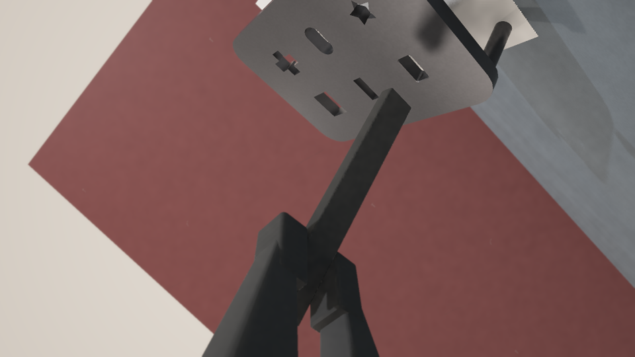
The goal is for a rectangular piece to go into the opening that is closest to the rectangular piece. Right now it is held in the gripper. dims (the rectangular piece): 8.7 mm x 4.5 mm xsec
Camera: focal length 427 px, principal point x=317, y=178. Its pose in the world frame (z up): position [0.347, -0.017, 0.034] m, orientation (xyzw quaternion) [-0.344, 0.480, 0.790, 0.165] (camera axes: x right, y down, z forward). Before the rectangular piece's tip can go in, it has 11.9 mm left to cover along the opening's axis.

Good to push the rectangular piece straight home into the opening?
Yes. It's lined up and straight, so push it straight in.

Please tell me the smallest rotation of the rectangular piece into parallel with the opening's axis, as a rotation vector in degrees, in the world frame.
[0, 0, 0]

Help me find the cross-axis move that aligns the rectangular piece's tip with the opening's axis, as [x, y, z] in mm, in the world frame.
[0.0, 0.0, 0.0]

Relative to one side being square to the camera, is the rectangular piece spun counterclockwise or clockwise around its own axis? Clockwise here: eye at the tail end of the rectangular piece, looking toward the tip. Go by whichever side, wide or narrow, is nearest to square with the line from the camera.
Clockwise

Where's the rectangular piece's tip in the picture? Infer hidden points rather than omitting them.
x=396, y=99

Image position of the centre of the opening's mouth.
x=413, y=69

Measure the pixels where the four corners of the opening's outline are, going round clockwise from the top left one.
x=397, y=60, x=409, y=55, x=429, y=77, x=416, y=82

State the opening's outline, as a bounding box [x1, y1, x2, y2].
[397, 55, 429, 82]

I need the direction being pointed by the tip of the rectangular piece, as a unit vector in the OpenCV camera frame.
[0.46, -0.80, 0.38]

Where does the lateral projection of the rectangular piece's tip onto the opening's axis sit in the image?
x=396, y=99

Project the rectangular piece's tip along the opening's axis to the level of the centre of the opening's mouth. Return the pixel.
x=413, y=69
